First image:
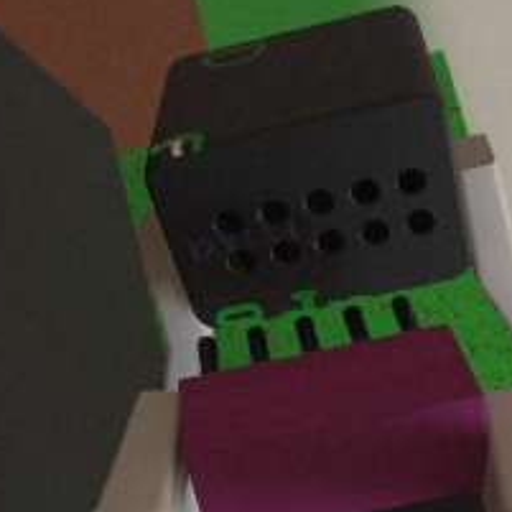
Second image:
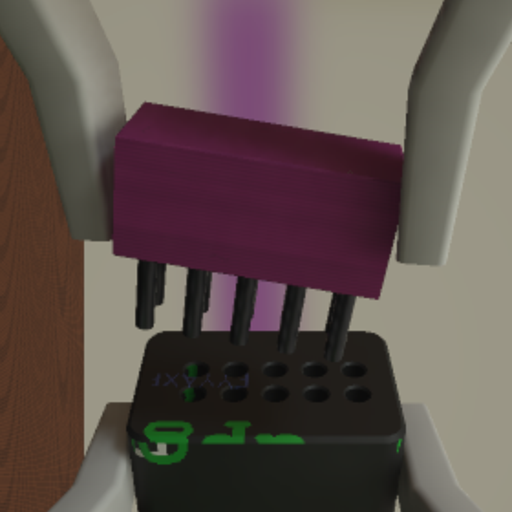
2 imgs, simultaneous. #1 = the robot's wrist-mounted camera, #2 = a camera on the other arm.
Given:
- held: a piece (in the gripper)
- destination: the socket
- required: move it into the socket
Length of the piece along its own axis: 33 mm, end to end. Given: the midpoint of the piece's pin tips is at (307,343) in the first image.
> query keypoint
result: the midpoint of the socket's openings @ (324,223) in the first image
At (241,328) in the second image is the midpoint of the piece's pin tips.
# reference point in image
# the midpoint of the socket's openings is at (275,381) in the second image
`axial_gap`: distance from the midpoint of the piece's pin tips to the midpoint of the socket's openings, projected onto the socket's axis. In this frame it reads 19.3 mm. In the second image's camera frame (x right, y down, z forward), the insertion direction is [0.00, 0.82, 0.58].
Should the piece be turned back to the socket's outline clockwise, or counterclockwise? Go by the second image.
counterclockwise
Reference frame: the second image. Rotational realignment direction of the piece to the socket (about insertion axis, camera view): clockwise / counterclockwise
counterclockwise
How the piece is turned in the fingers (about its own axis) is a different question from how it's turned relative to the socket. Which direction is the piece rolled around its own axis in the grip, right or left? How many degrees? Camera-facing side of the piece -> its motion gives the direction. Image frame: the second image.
right, 8°
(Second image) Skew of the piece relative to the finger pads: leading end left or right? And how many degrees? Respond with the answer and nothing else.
left, 10°
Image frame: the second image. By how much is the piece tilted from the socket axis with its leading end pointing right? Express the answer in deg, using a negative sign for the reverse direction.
-8
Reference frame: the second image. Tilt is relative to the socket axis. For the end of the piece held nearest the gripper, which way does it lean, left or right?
right
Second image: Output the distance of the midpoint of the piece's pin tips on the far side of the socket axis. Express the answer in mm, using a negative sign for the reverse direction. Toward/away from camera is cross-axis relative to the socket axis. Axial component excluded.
-11
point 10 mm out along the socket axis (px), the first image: (326,252)
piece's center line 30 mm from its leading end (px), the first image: (339,459)
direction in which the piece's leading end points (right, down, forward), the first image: [-0.16, -0.55, 0.82]
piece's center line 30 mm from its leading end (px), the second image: (264,160)
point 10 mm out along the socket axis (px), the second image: (275,339)
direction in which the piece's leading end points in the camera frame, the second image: [-0.14, 0.81, 0.57]
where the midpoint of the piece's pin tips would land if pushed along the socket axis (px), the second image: (243,415)
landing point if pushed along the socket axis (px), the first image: (305,281)
